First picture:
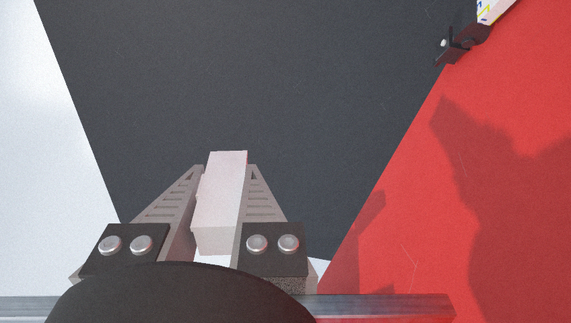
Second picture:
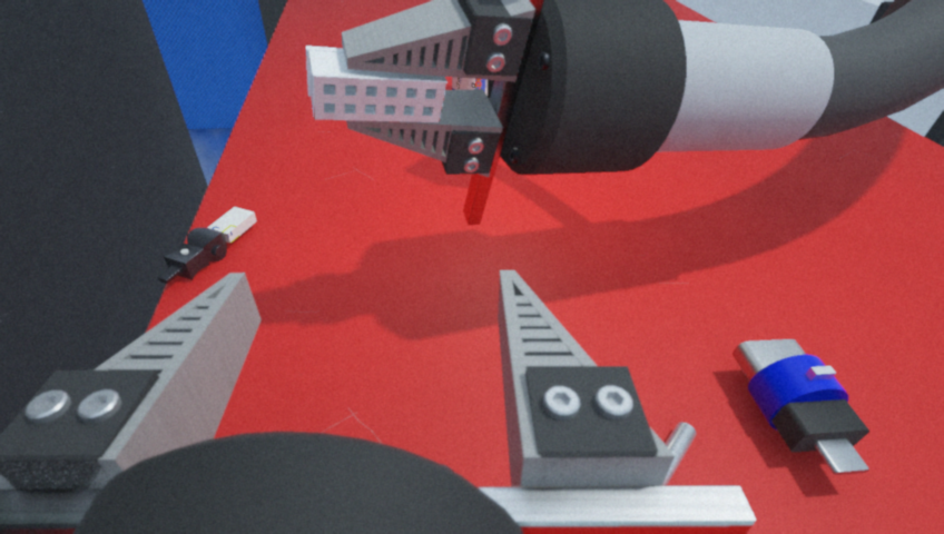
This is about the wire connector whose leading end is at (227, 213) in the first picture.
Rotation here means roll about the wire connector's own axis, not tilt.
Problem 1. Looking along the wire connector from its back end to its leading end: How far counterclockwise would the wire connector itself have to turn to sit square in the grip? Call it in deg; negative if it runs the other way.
-2
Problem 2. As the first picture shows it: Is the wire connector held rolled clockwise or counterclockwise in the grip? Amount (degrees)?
Counterclockwise, 2°
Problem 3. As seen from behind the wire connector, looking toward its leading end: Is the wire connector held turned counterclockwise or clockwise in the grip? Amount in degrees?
Counterclockwise, 2°
